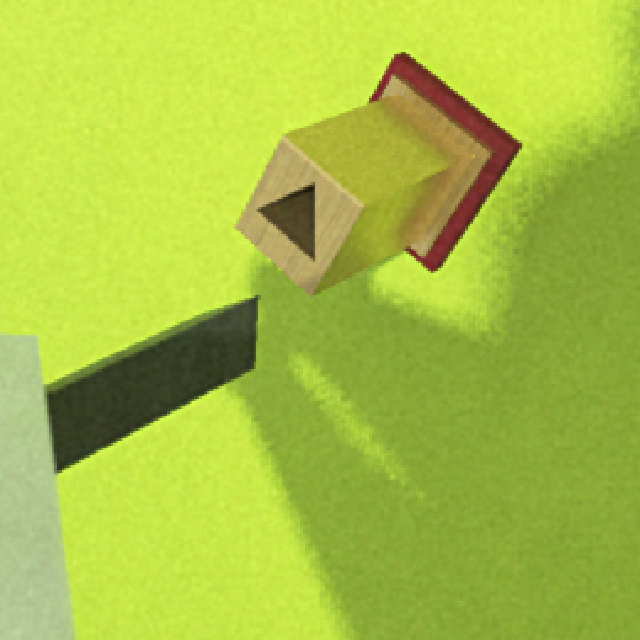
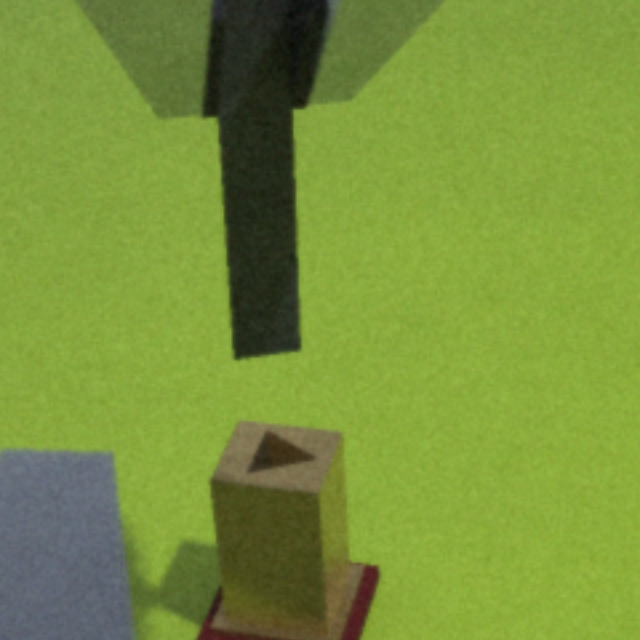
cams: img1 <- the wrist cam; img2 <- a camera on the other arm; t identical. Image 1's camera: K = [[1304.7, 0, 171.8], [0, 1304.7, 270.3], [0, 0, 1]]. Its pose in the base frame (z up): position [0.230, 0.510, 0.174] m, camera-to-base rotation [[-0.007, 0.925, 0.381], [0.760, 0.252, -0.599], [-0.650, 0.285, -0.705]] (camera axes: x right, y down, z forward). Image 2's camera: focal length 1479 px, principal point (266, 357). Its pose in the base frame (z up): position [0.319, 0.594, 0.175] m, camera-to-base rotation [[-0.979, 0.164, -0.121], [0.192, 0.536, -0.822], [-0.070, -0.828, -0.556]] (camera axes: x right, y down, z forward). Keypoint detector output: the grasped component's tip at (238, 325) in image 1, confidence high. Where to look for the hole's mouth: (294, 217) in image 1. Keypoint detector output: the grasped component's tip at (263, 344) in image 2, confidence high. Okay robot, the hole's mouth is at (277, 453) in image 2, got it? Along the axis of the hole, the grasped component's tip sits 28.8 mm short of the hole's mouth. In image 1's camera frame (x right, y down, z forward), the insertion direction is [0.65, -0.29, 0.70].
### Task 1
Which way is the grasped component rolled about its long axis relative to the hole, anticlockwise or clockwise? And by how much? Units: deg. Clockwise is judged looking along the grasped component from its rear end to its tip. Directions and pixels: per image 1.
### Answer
4° clockwise
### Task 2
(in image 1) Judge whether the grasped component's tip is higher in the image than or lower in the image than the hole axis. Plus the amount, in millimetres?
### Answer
9.3 mm lower
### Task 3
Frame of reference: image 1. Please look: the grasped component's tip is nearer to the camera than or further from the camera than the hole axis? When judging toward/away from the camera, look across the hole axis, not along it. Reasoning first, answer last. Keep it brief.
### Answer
Image 1: tip at (238, 325), hole at (294, 217)
Image 2: tip at (263, 344), hole at (277, 453)
Let g be the gap along the axis, d the offset away from image 1's camera, and s the offset downward in image 1
s ≈ 9.3 mm
In image 1 it looks 11.1 mm out along the axis: 0.63 g + 0.77 d - 0.03 s = 11.1
In image 2 it looks -0.6 mm across the axis (right is positive): -0.69 d - 0.73 s = -0.6
Solving: g = 29.0 mm, d = -9.0 mm
Final answer: Nearer
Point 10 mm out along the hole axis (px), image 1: (250, 237)
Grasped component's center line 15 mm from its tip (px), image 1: (155, 365)
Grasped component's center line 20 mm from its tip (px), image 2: (257, 216)
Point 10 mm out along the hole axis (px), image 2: (272, 401)
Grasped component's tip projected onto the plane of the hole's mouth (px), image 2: (277, 506)
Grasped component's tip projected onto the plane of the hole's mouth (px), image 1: (371, 257)
